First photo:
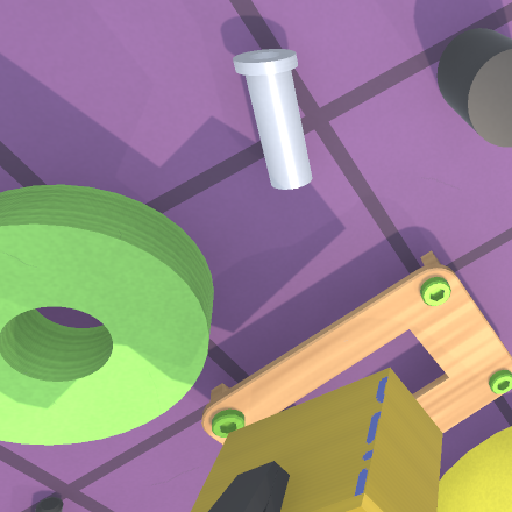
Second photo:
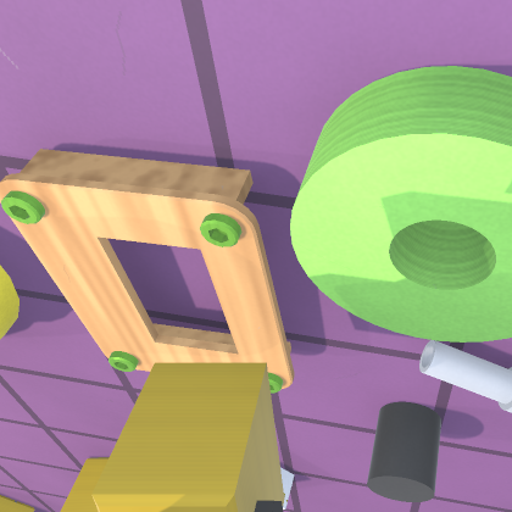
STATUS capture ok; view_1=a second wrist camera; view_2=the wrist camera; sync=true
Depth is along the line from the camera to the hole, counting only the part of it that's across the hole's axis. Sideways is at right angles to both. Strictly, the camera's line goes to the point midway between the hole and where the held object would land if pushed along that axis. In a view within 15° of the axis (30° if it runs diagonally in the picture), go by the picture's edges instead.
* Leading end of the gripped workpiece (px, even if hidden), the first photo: (337, 428)
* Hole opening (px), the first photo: (365, 396)
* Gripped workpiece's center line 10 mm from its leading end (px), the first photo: (323, 477)
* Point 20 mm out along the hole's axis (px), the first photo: (381, 466)
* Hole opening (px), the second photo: (174, 301)
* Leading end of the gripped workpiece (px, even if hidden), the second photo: (226, 431)
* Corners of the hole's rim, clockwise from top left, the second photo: (96, 236), (200, 249), (238, 354), (154, 342)
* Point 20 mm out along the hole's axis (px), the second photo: (129, 394)
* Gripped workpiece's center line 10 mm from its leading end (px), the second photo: (211, 483)
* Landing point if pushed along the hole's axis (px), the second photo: (266, 317)
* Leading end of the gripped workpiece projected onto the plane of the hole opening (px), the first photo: (323, 345)

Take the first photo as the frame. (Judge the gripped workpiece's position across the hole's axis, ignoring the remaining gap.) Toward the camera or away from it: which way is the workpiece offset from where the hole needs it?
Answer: Toward

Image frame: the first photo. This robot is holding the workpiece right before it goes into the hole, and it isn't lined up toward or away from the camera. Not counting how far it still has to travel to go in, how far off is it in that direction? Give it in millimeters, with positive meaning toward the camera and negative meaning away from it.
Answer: +17.5 mm

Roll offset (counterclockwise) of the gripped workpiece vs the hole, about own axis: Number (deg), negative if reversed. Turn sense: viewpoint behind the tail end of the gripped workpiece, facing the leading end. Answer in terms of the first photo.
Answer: 1

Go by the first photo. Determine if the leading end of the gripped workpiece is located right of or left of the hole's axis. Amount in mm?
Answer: Left, 6.5 mm

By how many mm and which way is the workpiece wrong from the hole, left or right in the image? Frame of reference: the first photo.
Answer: 6.5 mm left

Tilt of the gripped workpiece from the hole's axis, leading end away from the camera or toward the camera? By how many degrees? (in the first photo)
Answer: Away, 1°

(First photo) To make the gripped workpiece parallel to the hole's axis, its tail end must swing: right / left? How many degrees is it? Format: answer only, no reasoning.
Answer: Right, 19°

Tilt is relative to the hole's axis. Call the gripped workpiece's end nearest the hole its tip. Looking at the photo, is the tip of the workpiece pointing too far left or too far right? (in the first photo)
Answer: It's pointing too far right.
